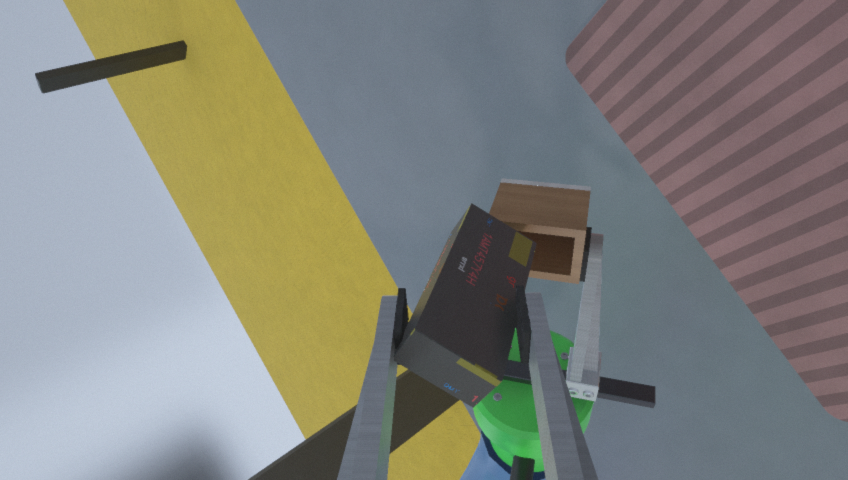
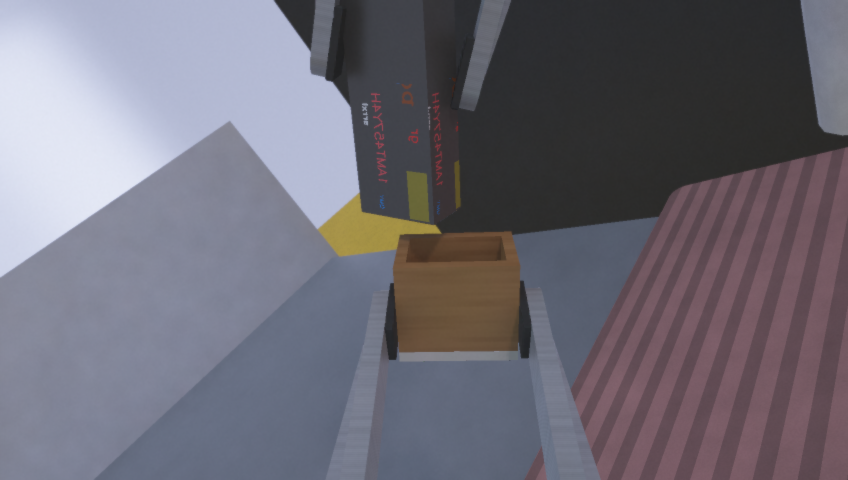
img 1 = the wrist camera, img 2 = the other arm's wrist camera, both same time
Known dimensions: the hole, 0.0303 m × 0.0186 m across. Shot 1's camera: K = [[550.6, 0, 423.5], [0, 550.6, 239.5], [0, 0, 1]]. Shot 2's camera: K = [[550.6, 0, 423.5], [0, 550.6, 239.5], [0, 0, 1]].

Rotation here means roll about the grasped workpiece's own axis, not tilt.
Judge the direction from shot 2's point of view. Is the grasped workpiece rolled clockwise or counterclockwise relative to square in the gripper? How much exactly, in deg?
30° clockwise
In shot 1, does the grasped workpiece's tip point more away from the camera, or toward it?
Away
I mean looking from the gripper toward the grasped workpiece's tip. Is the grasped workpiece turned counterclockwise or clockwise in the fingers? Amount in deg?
30° clockwise
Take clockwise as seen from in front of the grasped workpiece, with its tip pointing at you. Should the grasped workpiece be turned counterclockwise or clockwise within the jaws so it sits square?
Clockwise
